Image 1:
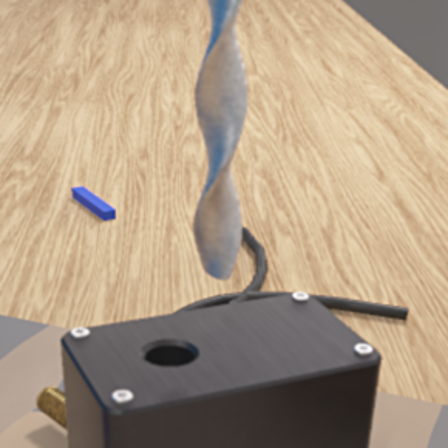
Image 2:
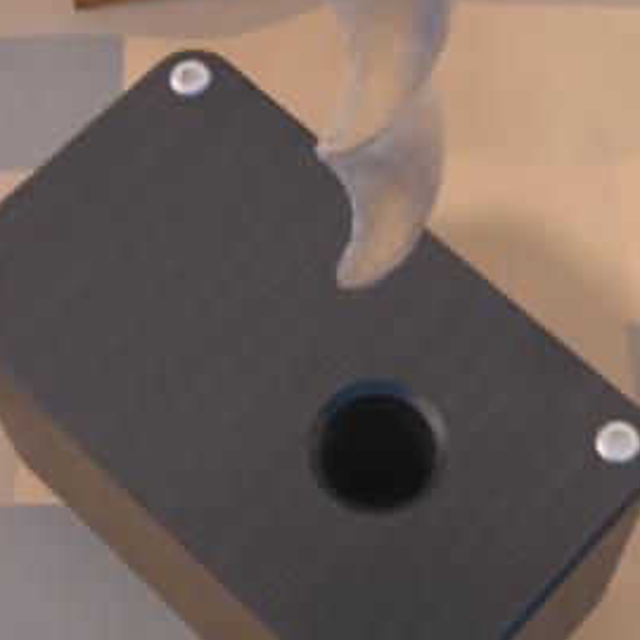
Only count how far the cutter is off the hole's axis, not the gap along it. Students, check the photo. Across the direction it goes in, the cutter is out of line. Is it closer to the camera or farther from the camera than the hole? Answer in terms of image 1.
Closer

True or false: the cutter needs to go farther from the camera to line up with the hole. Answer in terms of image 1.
True

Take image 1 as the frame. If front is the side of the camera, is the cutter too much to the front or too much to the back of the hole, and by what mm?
Too much to the front, 5.4 mm.

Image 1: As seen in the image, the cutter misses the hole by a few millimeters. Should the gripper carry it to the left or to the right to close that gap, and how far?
To the left, 11.5 mm

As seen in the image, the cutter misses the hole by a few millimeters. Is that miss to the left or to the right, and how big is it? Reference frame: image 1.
To the right, 11.5 mm
